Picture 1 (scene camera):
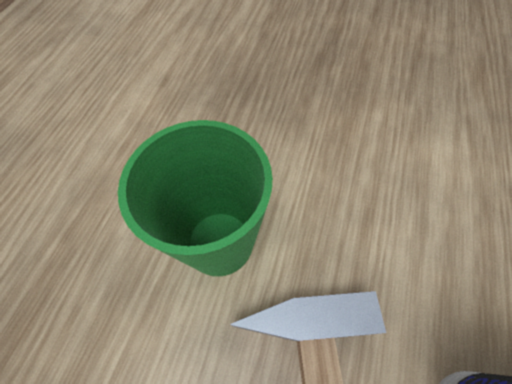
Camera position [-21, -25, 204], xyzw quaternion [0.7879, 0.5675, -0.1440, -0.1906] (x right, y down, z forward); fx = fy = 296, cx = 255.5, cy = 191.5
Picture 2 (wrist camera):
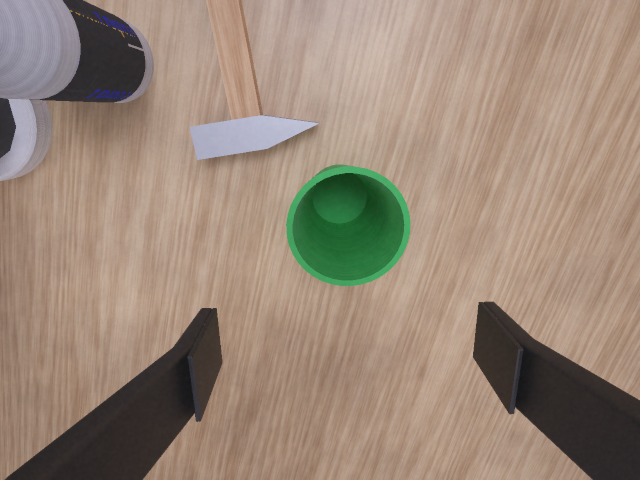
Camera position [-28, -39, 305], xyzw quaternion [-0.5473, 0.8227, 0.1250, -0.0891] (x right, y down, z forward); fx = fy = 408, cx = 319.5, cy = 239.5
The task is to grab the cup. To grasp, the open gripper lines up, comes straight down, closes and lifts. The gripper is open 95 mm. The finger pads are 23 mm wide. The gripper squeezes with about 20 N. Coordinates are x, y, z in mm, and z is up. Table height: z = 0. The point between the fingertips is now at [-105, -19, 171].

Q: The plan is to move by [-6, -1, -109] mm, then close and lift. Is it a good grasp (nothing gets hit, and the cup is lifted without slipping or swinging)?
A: Yes.

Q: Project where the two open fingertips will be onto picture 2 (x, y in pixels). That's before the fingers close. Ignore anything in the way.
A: [263, 251] and [414, 248]

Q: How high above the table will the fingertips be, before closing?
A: 62 mm
